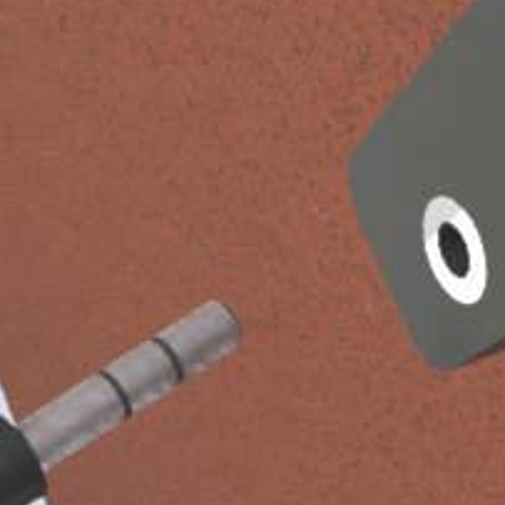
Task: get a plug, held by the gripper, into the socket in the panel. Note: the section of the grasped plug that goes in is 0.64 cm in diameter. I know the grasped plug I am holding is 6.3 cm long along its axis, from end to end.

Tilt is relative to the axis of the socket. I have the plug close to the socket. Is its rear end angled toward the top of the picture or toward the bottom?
Bottom

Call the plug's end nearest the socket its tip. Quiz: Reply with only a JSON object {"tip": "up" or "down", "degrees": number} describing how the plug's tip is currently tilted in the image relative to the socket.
{"tip": "up", "degrees": 11}

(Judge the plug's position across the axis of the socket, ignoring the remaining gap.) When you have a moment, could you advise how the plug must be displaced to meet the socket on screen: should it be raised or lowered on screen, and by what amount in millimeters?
Lowered, 1.5 mm

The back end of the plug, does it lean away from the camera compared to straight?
No

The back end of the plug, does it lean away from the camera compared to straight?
No

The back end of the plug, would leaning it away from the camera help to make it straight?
Yes
